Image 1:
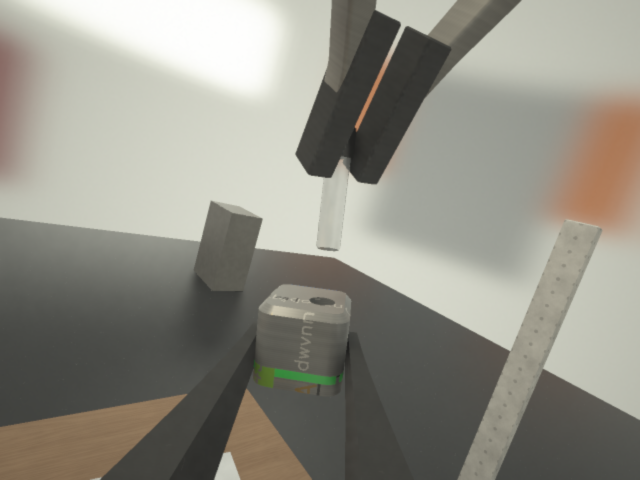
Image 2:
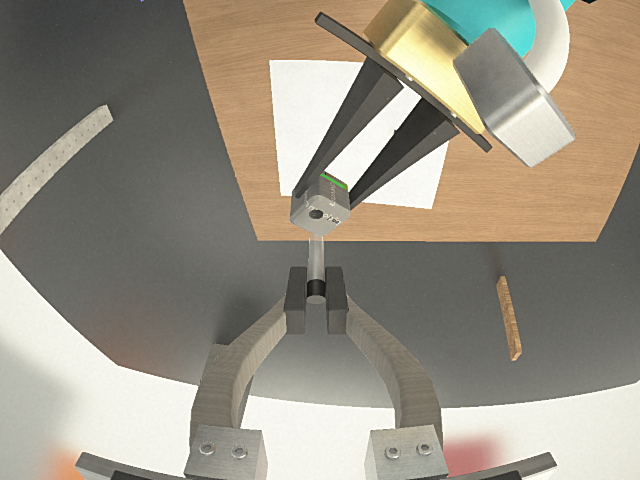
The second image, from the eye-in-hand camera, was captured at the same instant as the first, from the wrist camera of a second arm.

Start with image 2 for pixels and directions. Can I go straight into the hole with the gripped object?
Yes. It's lined up and straight, so push it straight in.
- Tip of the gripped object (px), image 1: [328, 249]
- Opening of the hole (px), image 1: [322, 301]
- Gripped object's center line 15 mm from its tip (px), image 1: [332, 205]
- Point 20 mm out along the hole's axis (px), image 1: [328, 245]
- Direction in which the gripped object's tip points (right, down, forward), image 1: [-0.11, 0.99, 0.13]
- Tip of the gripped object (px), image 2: [316, 238]
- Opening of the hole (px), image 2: [316, 214]
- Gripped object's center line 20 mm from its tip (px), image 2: [316, 266]
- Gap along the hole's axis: 19 mm
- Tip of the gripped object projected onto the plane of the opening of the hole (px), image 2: [316, 214]
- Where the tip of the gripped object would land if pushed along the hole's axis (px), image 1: [322, 301]
